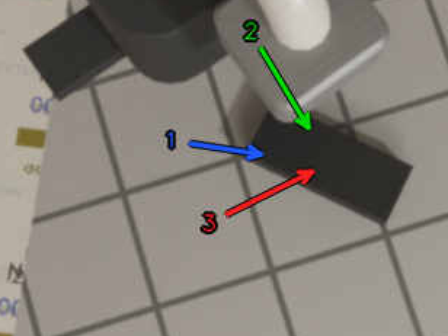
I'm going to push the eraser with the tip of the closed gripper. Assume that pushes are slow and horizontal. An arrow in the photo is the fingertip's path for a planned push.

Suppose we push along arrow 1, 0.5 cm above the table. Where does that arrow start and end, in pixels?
From (190, 143) to (260, 154)

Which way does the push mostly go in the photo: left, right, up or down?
right

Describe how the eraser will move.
It slides along with almost no turn.
